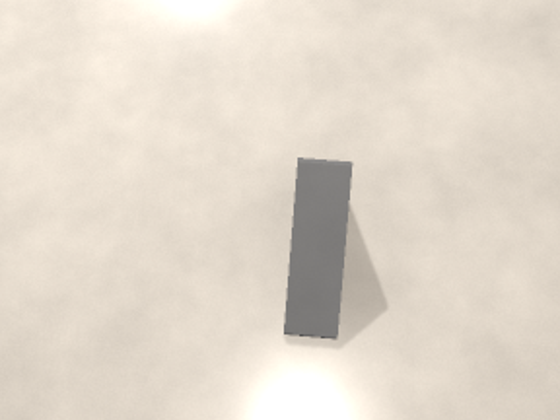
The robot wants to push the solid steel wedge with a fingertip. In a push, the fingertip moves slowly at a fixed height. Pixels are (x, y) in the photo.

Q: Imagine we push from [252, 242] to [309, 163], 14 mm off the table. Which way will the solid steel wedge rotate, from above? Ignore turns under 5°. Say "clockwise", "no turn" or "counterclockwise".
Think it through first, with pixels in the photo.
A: In the photo, it goes mostly up.
The center of mass is at [319, 232].
The push's line passes left of the center of mass.
Pushing up, left of the center of mass, turns it clockwise.
Answer: clockwise
